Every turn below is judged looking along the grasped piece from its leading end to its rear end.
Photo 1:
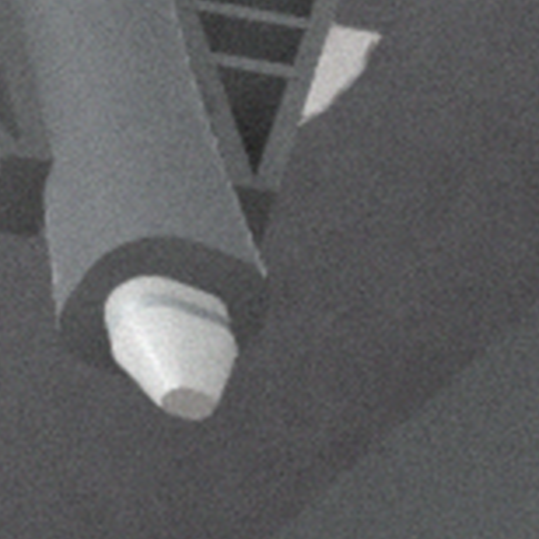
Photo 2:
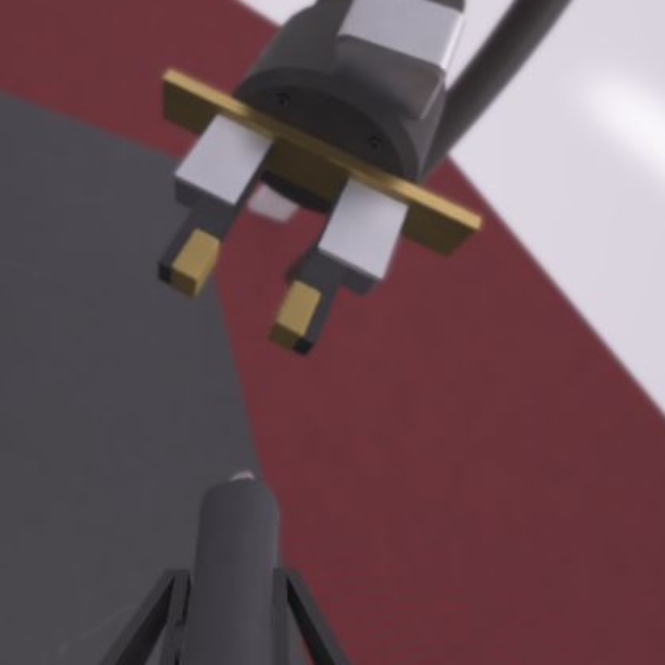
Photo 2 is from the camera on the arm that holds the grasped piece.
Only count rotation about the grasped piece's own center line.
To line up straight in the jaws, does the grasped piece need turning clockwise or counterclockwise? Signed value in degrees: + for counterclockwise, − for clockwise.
15.5
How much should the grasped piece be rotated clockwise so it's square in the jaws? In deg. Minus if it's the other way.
-15.5
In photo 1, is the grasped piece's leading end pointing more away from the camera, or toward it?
Toward
